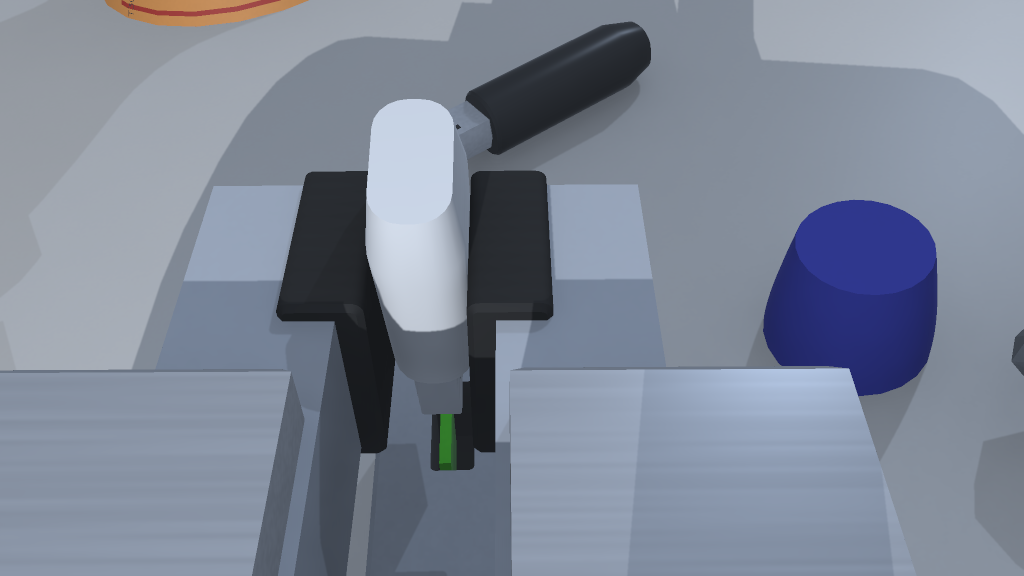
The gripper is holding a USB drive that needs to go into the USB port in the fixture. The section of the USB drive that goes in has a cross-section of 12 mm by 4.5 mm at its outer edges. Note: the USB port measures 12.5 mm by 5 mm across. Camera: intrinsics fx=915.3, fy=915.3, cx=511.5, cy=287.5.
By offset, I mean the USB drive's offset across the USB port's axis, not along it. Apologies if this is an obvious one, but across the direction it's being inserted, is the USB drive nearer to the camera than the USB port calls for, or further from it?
further
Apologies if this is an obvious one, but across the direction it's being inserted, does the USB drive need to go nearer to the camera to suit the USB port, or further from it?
nearer
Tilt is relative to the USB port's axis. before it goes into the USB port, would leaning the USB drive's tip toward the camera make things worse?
no
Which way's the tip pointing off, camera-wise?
Away from the camera.
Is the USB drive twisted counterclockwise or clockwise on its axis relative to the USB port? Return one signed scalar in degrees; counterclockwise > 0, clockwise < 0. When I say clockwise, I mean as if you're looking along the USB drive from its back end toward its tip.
-1
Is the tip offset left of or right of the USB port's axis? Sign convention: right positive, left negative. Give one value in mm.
0
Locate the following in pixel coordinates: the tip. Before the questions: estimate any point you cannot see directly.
(443, 364)
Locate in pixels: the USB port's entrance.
(453, 424)
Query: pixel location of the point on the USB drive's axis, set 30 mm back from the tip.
(421, 227)
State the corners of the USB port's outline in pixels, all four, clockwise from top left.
(433, 382), (474, 381), (474, 469), (430, 470)
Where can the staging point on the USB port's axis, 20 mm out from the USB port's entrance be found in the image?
(442, 313)
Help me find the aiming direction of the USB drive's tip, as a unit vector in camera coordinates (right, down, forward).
[-0.01, 0.46, 0.89]
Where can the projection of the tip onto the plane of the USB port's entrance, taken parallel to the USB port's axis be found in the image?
(447, 405)
